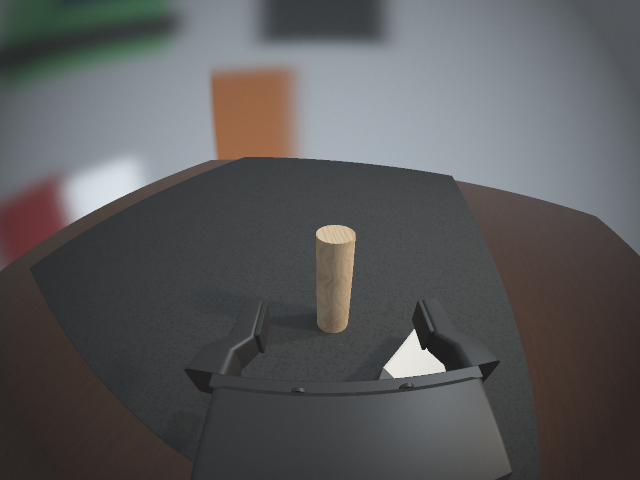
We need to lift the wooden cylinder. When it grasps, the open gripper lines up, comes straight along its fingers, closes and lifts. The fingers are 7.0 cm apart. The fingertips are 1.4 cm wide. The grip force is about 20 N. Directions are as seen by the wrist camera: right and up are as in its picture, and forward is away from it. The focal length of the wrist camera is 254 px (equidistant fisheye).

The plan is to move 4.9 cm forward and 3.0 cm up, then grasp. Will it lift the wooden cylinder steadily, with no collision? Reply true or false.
false
